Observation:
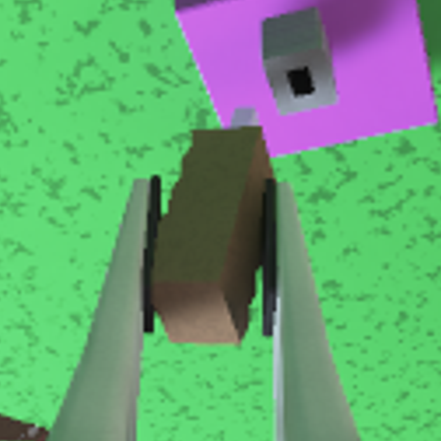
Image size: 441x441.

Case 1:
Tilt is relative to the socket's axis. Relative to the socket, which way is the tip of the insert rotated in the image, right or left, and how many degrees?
Right, 10.7 degrees

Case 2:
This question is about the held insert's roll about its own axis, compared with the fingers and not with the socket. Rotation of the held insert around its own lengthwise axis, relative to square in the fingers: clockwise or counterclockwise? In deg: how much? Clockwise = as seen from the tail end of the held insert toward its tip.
Unclear from this view: somewhere between 1.0° clockwise and 32.0° counterclockwise. I'd look again from closer, or from another side.

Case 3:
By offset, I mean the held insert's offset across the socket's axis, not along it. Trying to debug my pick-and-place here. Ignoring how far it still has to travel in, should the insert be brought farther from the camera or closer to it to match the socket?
Closer

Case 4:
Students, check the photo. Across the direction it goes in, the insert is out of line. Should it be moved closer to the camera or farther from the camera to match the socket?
Closer

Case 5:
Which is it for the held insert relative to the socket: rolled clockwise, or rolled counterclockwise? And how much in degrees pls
Unclear from this view: somewhere between 8.0° clockwise and 25.0° counterclockwise. I'd look again from closer, or from another side.

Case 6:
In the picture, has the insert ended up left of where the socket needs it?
Yes

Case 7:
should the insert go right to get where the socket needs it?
yes

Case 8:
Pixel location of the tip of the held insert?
(249, 117)

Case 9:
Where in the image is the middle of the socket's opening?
(300, 82)

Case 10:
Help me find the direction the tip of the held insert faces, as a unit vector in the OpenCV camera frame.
[0.21, -0.71, 0.67]

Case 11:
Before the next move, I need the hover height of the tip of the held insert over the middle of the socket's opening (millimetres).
6.2 mm

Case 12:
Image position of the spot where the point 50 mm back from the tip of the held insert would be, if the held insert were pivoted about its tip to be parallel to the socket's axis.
(251, 317)

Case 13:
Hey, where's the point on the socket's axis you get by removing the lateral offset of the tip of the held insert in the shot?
(302, 101)

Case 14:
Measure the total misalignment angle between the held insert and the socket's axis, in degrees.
10.8°
